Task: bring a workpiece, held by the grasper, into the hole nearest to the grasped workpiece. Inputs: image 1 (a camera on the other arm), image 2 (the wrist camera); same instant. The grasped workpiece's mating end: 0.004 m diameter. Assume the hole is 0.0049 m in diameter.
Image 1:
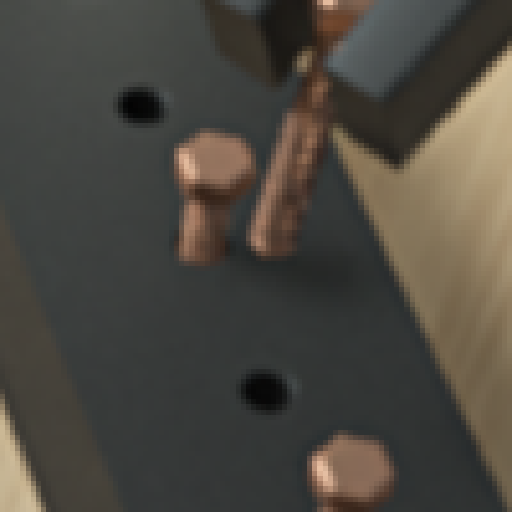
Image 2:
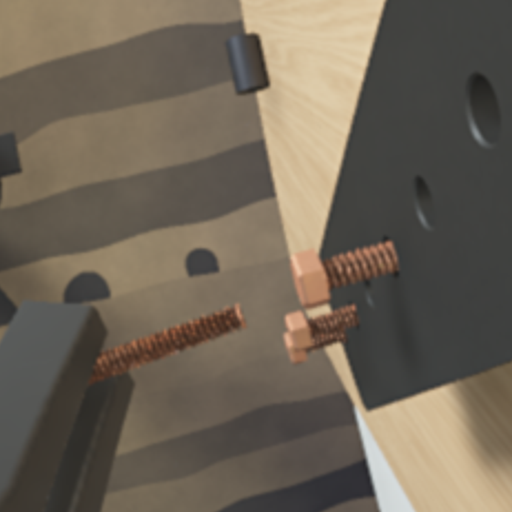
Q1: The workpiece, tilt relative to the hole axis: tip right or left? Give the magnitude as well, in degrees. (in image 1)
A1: Left, 5°
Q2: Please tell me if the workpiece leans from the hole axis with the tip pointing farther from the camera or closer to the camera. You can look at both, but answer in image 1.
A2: Farther
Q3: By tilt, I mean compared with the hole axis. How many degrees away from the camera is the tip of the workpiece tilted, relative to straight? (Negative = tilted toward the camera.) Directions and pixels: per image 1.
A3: 3°
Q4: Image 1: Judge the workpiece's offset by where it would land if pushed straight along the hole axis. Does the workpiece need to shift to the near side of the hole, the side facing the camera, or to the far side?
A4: near
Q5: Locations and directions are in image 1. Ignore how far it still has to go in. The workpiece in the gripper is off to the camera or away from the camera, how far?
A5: Away from the camera, 1.1 mm.
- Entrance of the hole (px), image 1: (267, 390)
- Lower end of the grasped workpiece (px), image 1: (273, 238)
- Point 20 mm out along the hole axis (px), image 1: (297, 244)
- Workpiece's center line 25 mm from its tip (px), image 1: (337, 43)
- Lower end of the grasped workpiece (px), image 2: (242, 315)
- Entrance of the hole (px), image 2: (369, 291)
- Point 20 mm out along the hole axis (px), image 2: (239, 329)
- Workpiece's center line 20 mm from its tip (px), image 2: (114, 361)
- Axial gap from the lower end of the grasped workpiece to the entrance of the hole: 19.0 mm
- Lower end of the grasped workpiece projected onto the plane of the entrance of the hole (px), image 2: (368, 280)
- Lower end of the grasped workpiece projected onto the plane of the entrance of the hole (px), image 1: (247, 378)
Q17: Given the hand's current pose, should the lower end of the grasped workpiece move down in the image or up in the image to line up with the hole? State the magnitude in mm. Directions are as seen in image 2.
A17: Down, 1.7 mm
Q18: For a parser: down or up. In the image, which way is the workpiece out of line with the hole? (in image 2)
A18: up
